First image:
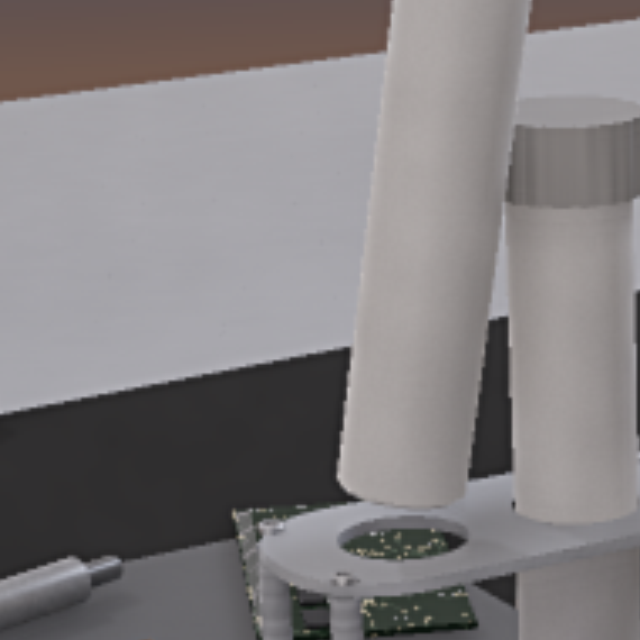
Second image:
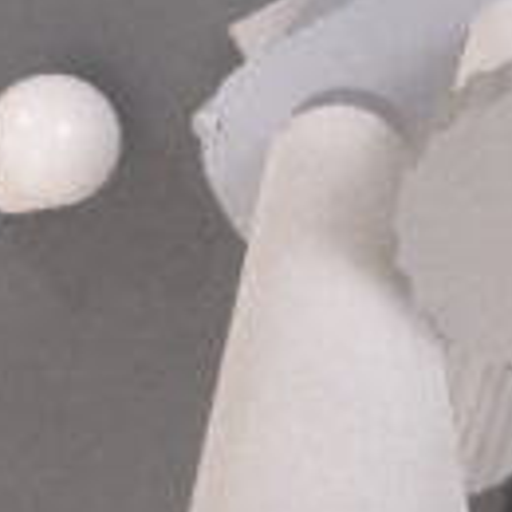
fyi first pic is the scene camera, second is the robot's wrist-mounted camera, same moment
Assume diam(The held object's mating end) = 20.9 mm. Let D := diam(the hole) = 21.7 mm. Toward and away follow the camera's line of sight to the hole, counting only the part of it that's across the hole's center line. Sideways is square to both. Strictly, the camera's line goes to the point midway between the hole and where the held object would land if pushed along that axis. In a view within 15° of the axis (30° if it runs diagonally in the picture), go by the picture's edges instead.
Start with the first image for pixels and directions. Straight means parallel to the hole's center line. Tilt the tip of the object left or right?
Right
